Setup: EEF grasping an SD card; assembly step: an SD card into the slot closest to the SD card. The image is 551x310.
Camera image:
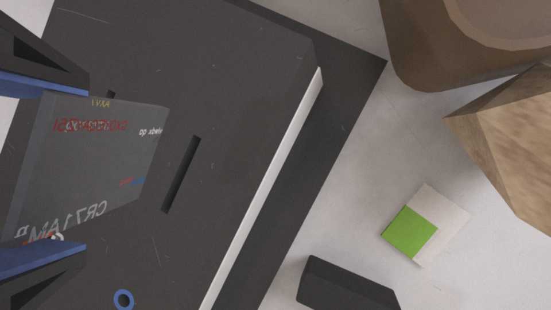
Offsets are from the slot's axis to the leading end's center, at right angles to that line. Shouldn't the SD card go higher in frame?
No
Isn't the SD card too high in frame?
Yes
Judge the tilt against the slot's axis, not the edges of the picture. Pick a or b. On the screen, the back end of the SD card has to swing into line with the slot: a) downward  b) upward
b
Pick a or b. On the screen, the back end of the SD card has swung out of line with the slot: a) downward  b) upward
a
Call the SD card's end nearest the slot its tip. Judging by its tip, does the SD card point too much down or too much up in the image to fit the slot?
up
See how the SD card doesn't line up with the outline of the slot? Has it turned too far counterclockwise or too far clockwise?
counterclockwise
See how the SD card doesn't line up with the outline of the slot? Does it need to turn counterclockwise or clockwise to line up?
clockwise
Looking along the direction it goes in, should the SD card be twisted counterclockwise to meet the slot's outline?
No.
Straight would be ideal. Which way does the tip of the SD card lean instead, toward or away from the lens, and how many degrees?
Away from the lens, 4°
